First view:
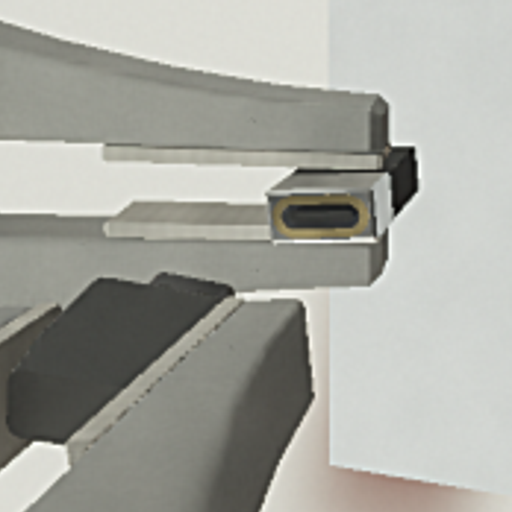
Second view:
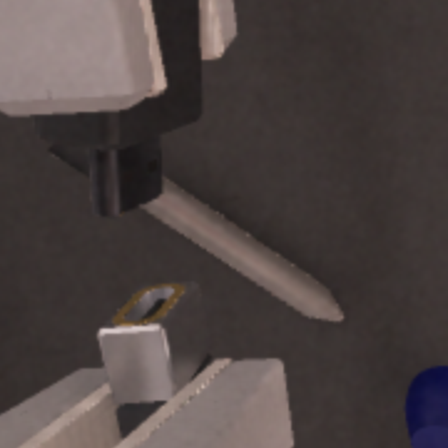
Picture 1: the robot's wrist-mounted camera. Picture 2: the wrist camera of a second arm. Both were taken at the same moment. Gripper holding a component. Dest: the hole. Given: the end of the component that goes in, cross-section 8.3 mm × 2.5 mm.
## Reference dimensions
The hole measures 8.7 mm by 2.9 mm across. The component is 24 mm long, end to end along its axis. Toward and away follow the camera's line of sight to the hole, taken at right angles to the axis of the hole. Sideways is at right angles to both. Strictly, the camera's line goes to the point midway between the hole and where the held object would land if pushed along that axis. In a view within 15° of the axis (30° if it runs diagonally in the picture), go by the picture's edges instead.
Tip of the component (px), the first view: (195, 287)
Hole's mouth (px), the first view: (320, 216)
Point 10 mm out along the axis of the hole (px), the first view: (293, 241)
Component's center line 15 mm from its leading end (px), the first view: (135, 361)
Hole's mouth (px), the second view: (149, 303)
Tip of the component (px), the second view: (129, 204)
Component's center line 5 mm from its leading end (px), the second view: (126, 151)
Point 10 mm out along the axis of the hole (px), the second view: (130, 210)
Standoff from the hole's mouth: 13.3 mm
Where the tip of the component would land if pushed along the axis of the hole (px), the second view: (157, 339)
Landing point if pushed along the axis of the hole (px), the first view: (240, 250)
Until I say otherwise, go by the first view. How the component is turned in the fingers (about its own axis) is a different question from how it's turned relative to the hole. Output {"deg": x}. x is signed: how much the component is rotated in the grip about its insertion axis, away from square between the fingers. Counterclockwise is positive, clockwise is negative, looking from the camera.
{"deg": -14}
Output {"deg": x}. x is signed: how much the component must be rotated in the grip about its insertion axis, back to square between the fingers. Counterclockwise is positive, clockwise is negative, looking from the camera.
{"deg": 14}
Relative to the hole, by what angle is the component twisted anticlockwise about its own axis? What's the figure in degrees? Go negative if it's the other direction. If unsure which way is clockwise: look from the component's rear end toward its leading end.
-14
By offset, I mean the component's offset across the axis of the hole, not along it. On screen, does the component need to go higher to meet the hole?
Yes
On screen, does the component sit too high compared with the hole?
No
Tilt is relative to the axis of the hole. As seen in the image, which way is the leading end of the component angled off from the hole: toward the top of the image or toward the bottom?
top
